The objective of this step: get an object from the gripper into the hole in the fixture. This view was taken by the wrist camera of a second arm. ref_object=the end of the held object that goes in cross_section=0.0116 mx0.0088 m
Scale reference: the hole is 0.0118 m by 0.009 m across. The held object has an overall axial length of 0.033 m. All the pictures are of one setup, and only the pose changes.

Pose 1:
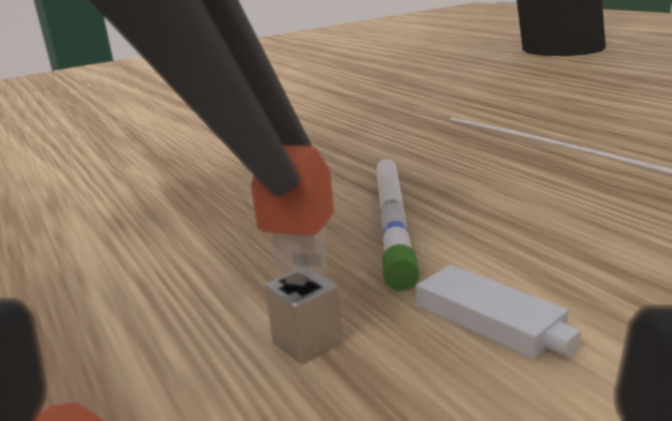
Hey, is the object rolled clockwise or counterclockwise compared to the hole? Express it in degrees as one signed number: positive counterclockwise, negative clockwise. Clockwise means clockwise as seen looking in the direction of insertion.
32

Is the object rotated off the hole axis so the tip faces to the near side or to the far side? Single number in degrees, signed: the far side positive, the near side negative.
2

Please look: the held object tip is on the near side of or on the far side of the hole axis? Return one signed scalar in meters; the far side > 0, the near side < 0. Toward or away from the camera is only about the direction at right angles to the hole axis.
-0.0016
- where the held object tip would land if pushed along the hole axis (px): (304, 286)
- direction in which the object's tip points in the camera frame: [0.09, 0.90, 0.43]

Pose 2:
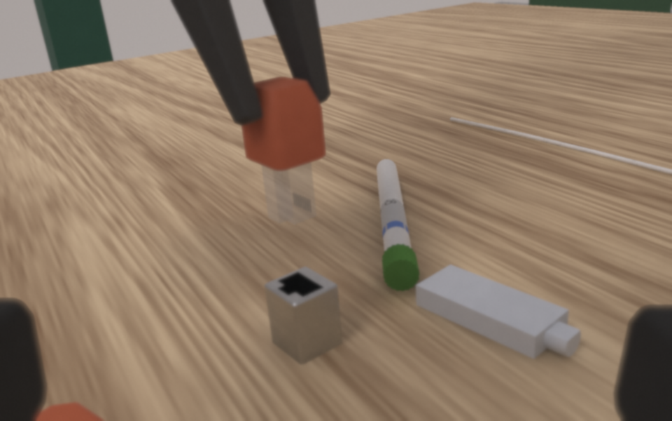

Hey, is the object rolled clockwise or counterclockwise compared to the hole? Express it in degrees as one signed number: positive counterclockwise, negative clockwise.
0

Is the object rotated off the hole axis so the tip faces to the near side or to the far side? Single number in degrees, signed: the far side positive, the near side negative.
0

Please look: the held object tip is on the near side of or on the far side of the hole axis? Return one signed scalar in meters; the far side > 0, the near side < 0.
0.0000
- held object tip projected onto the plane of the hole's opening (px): (300, 284)
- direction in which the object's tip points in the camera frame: [0.08, 0.91, 0.41]

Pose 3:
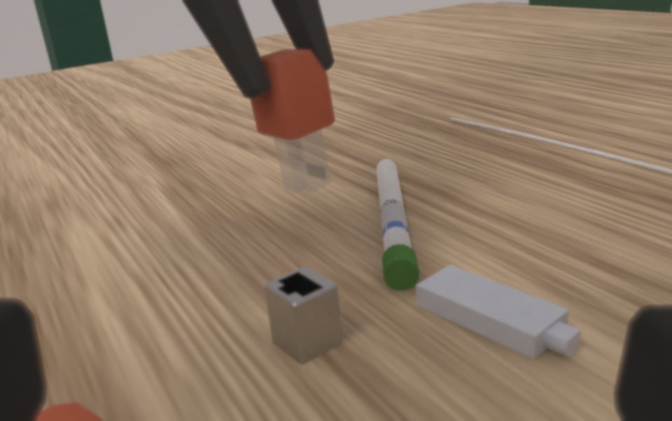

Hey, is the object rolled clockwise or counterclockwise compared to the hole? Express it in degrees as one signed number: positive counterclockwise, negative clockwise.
2

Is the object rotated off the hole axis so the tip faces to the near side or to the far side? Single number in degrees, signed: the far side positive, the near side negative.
0

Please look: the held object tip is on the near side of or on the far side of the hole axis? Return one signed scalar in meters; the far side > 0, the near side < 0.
0.0060
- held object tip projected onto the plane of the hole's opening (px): (316, 271)
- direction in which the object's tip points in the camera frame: [0.17, 0.89, 0.41]

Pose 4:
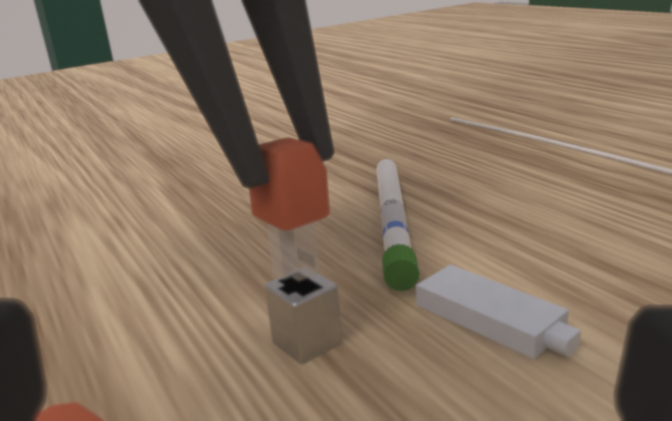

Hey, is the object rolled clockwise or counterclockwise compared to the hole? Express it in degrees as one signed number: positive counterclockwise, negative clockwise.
0

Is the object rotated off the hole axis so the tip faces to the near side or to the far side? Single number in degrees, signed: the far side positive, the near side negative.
-2

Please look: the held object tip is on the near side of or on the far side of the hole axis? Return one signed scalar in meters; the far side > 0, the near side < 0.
-0.0021
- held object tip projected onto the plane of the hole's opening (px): (298, 288)
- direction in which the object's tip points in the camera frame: [0.07, 0.92, 0.38]

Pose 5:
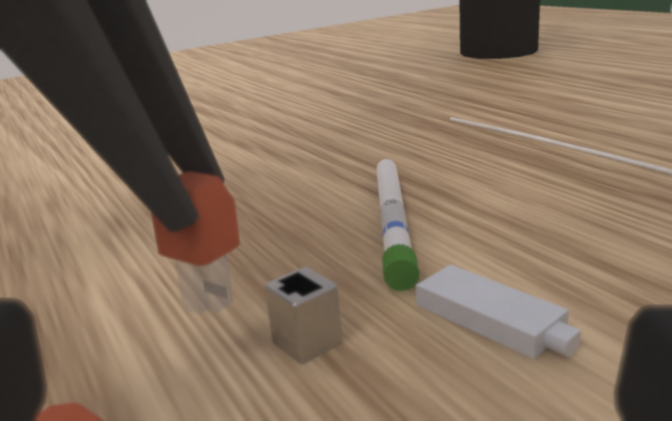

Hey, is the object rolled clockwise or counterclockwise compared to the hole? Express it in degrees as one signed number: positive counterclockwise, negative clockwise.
20

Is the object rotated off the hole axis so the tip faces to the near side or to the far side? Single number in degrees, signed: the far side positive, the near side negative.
-1

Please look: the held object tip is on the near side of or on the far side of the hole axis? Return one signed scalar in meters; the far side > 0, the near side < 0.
-0.0023
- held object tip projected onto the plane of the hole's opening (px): (207, 304)
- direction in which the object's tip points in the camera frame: [0.06, 0.92, 0.39]

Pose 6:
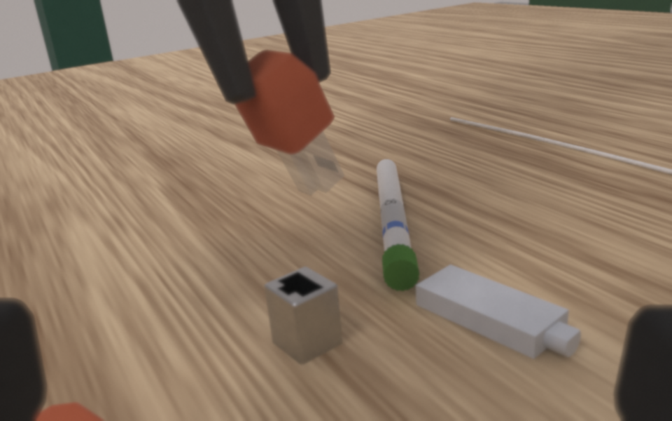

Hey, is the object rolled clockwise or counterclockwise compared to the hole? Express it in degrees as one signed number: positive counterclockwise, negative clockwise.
3

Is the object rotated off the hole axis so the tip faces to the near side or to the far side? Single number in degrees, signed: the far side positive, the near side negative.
15

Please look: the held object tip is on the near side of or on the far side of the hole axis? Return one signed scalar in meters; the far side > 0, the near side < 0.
0.0001
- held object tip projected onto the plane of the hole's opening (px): (329, 280)
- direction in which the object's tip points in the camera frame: [0.37, 0.70, 0.61]
